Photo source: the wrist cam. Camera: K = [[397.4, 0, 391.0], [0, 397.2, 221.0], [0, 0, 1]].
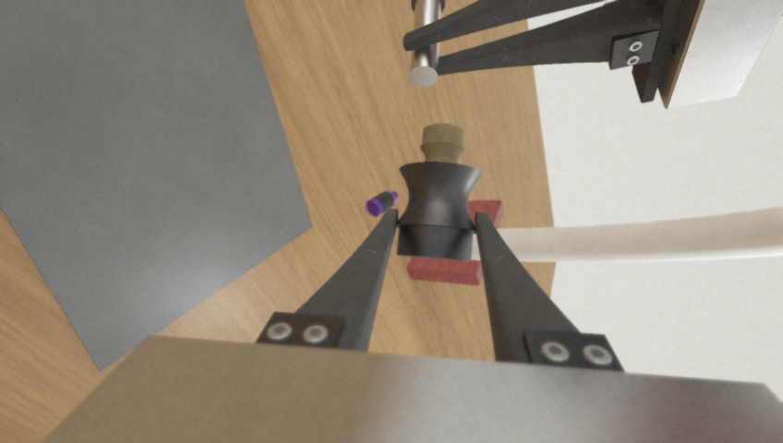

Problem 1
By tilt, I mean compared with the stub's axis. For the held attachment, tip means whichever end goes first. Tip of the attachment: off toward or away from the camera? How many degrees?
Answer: Toward, 17°
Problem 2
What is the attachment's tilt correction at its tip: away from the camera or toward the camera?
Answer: The tip needs 17° away from the camera.
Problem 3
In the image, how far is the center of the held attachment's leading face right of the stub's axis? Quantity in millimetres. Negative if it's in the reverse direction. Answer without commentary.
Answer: 10
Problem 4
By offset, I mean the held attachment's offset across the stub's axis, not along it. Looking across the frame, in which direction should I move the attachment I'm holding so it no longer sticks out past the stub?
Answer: To the left.
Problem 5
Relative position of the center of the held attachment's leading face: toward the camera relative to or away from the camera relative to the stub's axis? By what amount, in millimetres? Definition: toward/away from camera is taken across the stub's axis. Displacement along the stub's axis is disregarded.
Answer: 3 mm away
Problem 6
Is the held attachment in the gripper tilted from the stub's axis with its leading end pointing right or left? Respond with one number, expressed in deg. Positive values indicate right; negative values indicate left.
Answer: 2
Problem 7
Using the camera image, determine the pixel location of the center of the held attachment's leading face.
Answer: (443, 130)
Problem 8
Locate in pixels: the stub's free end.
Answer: (423, 76)
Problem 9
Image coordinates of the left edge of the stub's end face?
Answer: (409, 76)
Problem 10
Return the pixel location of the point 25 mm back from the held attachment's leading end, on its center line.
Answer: (439, 185)
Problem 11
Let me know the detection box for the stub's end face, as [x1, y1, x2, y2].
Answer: [409, 65, 437, 86]
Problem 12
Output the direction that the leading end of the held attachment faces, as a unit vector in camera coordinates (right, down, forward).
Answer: [0.09, -0.99, 0.11]
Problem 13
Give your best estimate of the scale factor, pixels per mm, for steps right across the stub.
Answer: 2.2
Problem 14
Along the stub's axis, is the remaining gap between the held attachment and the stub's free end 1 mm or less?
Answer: No
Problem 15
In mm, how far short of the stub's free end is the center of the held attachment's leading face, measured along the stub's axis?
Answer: 28 mm
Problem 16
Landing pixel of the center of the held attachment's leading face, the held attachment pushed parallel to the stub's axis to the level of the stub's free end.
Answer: (445, 82)
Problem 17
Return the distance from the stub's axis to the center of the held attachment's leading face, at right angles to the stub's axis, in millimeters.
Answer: 11
